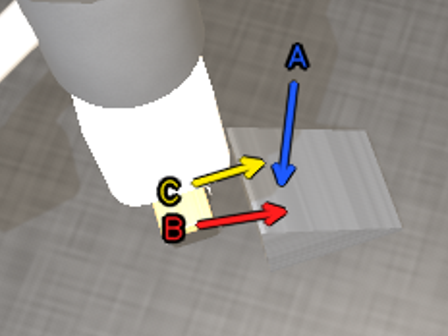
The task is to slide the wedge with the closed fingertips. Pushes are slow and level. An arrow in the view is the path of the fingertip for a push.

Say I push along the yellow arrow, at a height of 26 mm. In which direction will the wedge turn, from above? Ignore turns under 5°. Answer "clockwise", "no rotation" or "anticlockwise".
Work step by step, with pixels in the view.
The push goes from (195, 183) to (260, 163).
In the view, it goes mostly right.
The center of mass is at (298, 193). Projected to the push's height, it's at (296, 183).
The push's line passes above the center of mass.
Pushing right, above the center of mass, turns it clockwise.
Answer: clockwise
